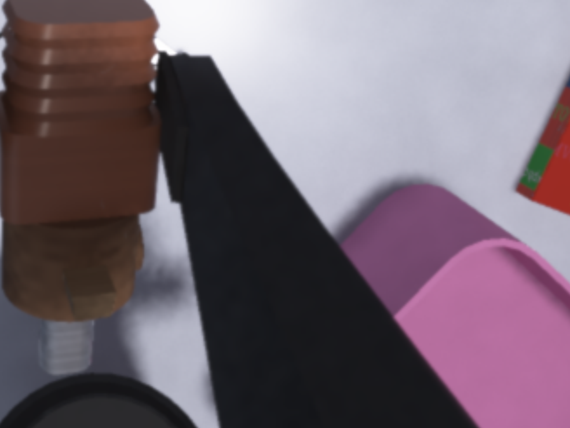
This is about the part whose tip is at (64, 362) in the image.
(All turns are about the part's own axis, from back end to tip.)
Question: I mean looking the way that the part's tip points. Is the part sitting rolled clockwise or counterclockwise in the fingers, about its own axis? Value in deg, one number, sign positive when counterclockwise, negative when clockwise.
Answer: 11

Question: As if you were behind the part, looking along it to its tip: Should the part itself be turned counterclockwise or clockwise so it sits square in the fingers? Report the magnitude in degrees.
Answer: Clockwise, 11°

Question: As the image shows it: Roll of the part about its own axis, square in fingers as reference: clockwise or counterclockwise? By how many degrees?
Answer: Counterclockwise, 11°

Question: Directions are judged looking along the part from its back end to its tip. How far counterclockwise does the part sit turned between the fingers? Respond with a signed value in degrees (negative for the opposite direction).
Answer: 11
